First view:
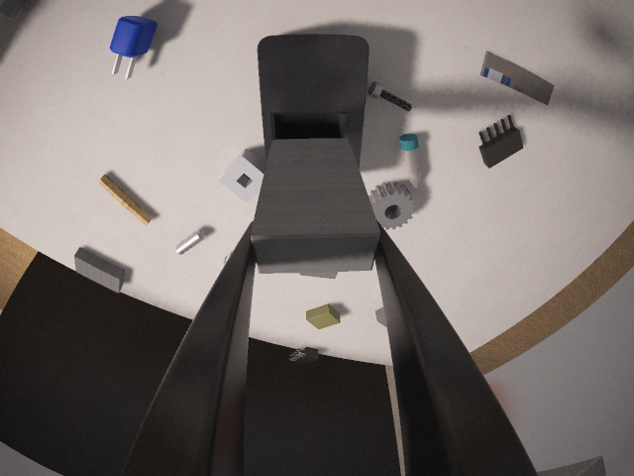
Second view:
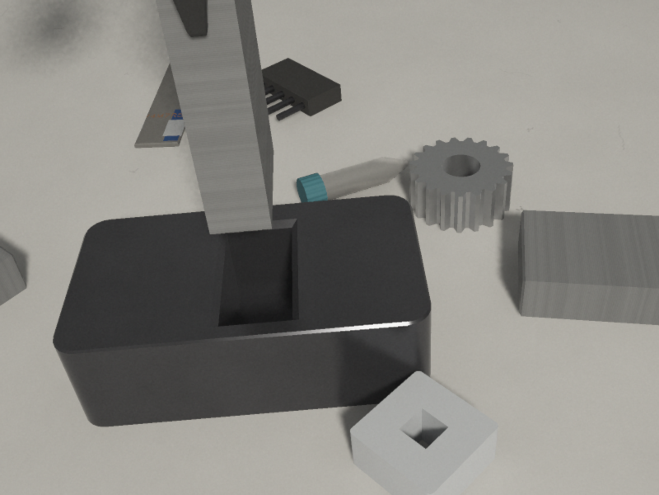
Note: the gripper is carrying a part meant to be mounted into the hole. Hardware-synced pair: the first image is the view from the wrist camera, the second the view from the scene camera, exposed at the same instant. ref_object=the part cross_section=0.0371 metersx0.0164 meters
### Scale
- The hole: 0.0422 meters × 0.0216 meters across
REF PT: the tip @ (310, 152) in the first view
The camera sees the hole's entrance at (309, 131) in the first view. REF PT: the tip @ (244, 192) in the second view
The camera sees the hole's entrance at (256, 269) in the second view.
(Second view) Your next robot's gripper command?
It's lined up and straight, so slide it straight in.
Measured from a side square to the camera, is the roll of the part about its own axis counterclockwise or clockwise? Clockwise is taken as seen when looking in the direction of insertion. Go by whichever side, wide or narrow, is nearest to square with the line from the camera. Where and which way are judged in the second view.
clockwise
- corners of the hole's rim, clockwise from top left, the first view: (273, 115), (345, 114), (344, 147), (275, 148)
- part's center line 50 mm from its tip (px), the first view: (313, 212)
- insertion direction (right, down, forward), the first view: [-0.04, -0.68, 0.73]
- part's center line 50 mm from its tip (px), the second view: (212, 24)
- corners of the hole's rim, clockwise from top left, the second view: (225, 228), (291, 222), (291, 315), (217, 321)
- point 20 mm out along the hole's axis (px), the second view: (247, 218)
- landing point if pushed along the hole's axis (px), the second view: (258, 269)
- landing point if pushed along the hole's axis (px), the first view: (309, 132)
